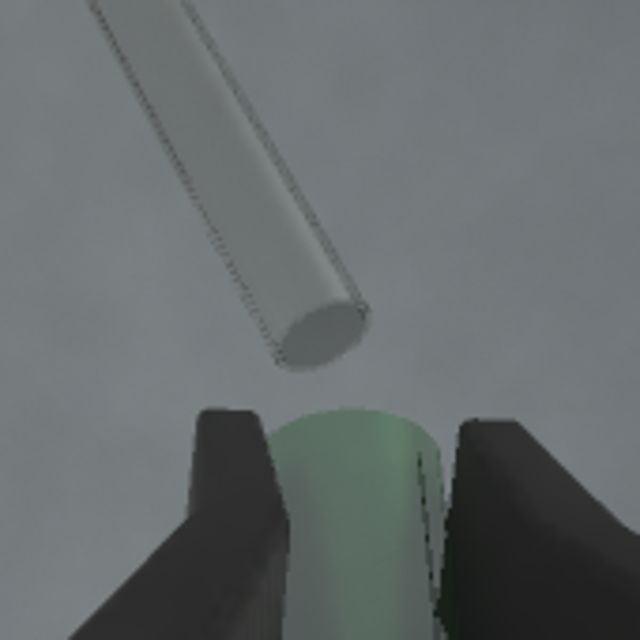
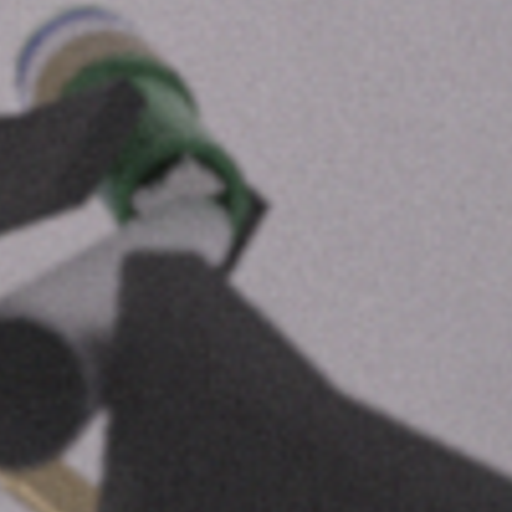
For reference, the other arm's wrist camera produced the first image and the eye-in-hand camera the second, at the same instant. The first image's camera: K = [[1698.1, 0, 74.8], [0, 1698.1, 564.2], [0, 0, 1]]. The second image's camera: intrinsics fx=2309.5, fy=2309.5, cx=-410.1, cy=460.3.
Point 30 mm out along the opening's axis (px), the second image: [239, 278]
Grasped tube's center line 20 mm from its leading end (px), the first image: [237, 182]
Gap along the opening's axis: 13 mm

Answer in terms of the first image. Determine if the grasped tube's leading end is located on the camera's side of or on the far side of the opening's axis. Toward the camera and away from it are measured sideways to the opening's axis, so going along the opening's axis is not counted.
Camera's side

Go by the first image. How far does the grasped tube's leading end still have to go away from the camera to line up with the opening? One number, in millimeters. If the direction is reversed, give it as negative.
+2
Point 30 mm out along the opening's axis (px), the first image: [327, 213]
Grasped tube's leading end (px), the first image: [322, 336]
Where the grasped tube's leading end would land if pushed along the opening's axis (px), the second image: [164, 203]
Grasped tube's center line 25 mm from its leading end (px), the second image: [173, 248]
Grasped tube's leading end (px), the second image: [188, 235]

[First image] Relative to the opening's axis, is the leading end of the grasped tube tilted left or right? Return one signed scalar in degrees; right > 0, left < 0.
+21

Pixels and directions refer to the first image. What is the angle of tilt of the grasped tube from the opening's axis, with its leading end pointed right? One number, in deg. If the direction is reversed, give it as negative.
+21
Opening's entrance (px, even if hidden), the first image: [344, 467]
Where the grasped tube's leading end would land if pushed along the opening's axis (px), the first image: [330, 457]

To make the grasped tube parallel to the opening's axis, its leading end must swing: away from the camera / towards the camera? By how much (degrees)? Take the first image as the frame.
5 degrees towards

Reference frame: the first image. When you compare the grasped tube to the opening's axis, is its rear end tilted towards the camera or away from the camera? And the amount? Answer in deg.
5 degrees towards
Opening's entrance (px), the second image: [181, 202]

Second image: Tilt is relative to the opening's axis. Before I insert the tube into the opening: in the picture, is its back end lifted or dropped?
Lifted

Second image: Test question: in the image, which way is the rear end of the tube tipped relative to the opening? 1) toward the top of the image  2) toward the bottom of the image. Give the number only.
1

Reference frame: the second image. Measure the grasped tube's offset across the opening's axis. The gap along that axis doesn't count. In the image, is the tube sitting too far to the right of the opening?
No

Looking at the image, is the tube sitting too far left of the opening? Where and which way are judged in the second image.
Yes
